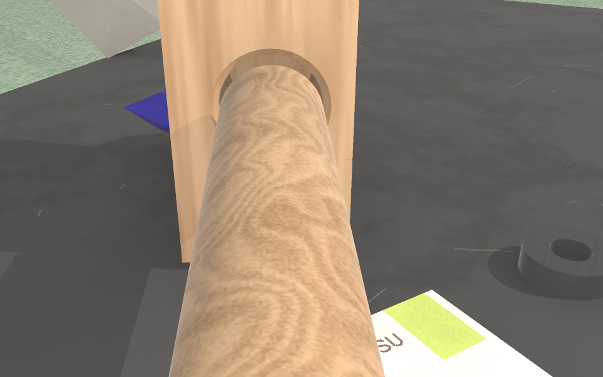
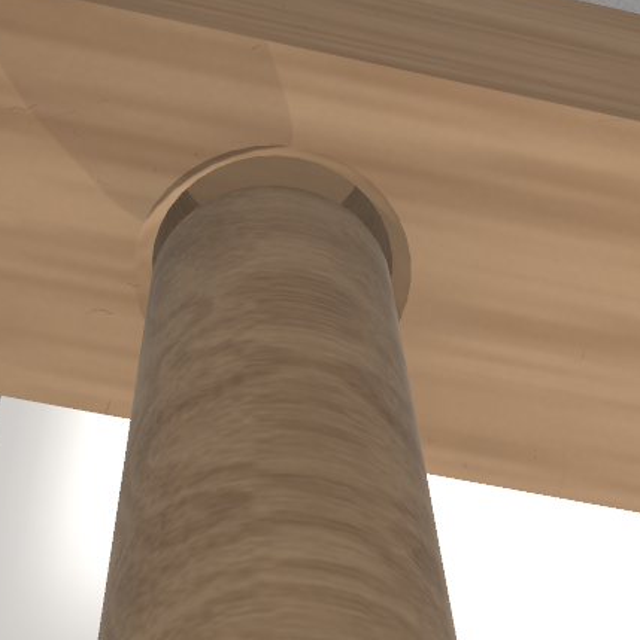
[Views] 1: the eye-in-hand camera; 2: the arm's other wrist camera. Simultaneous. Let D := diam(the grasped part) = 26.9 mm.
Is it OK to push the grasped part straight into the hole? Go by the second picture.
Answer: Yes. It's lined up and straight, so guide it straight in.
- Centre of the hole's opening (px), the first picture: (271, 108)
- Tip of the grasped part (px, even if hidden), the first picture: (271, 113)
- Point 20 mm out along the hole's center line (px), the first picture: (271, 137)
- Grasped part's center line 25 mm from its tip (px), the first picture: (272, 152)
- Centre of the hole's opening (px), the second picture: (272, 275)
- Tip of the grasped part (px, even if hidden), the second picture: (271, 288)
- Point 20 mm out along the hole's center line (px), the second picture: (274, 358)
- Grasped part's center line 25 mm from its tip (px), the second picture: (273, 400)
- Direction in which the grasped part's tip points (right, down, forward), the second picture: [-0.04, -0.38, 0.92]
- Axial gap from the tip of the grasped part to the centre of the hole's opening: 3.5 mm
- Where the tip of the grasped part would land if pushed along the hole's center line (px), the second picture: (270, 275)
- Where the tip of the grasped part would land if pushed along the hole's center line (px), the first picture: (271, 108)
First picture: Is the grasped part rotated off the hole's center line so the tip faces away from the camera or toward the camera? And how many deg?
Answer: 0.0 degrees
